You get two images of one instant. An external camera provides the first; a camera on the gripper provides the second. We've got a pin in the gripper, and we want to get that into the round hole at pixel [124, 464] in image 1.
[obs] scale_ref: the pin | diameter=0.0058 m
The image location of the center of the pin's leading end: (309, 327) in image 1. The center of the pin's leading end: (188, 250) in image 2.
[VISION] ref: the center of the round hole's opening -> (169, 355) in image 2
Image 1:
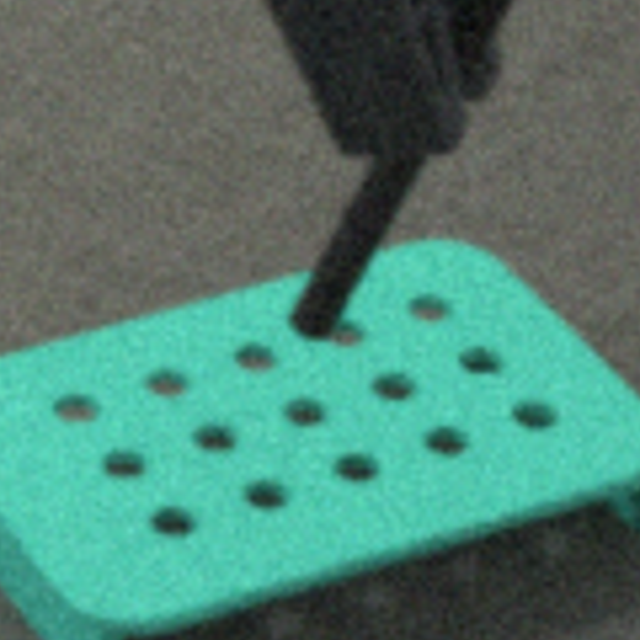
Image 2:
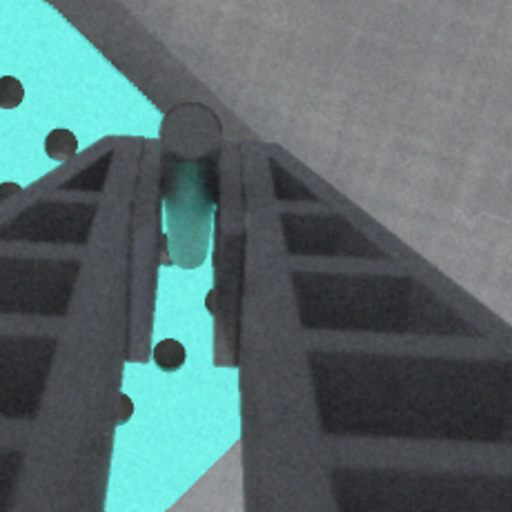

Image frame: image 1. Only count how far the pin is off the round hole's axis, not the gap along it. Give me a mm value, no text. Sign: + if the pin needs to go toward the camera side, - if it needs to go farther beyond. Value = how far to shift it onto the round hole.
-10.1

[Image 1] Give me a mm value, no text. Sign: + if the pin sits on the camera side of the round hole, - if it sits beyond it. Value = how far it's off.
10.1

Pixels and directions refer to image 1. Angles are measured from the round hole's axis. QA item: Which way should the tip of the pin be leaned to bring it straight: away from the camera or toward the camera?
The tip should be leaned 7° toward the camera.
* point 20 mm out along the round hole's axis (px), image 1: (128, 334)
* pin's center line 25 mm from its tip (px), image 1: (387, 182)
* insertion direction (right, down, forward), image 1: [0.00, 0.87, 0.49]
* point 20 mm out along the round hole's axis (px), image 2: (165, 392)
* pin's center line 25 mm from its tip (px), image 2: (189, 215)
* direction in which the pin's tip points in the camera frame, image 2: [0.01, 0.34, 0.94]
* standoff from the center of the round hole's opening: 29.5 mm
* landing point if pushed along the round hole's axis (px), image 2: (190, 218)
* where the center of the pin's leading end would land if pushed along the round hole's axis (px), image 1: (299, 521)
